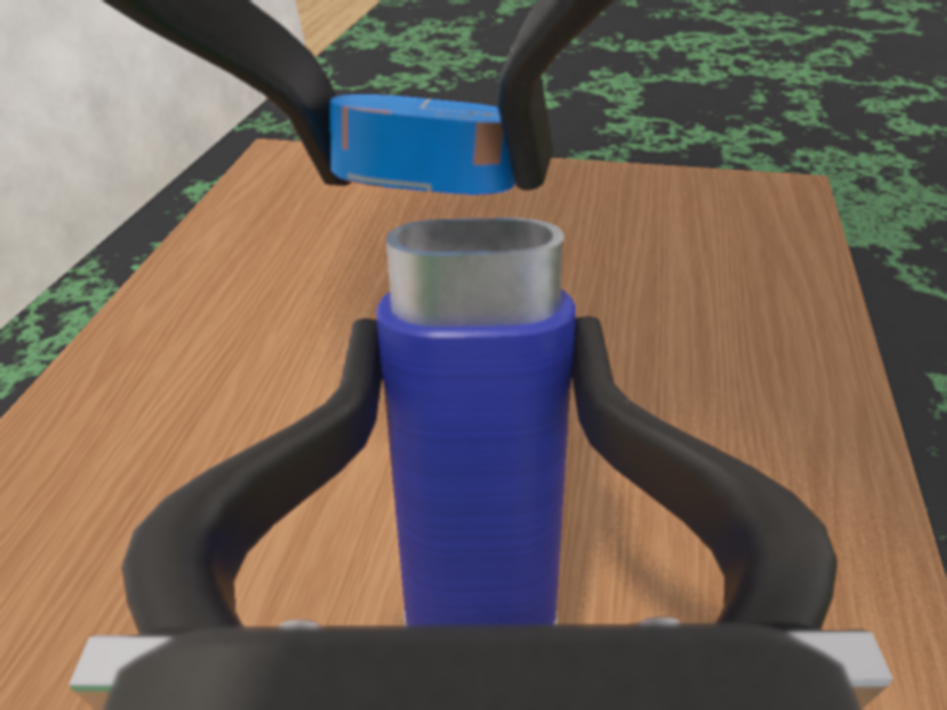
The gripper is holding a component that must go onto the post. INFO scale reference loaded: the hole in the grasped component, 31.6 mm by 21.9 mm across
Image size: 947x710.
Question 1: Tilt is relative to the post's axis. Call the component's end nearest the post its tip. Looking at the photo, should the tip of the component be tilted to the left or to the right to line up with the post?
To the right.
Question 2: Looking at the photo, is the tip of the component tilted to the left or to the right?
To the left.
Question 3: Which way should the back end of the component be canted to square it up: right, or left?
It should be canted left.
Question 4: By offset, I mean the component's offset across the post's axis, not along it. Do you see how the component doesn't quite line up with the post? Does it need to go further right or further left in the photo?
It needs to go further right.
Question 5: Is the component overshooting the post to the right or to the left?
left
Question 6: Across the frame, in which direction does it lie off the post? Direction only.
left
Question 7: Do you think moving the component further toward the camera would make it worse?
No
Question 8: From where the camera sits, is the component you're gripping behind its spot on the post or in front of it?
Behind
